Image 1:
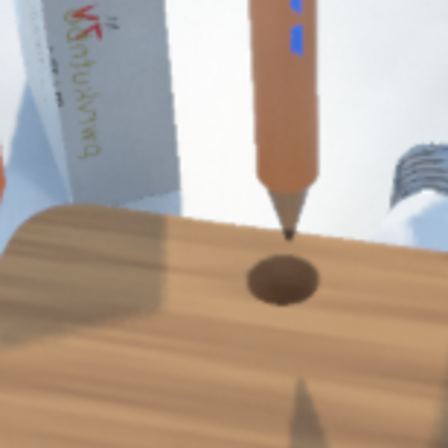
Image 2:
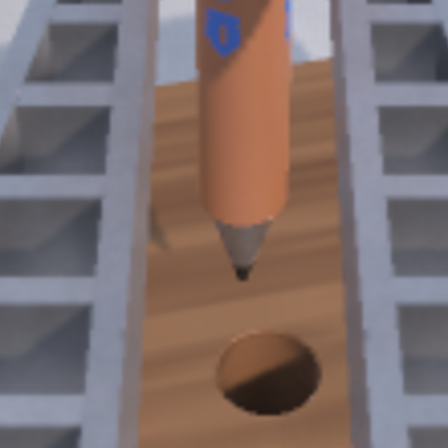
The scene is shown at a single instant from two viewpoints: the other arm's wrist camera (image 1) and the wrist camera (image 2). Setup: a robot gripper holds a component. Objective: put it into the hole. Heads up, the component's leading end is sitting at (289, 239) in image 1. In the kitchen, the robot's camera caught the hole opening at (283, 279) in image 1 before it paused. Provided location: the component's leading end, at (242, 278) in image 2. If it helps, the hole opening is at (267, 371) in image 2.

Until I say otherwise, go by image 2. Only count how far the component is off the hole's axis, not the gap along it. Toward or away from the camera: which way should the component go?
Toward the camera
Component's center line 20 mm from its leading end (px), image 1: (286, 132)
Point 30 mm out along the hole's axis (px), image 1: (278, 125)
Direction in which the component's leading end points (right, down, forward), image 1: [0.03, 0.77, 0.64]
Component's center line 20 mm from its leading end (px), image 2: (243, 142)
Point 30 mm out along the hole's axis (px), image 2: (270, 173)
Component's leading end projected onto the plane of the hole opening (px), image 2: (242, 350)
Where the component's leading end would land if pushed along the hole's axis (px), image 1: (290, 296)
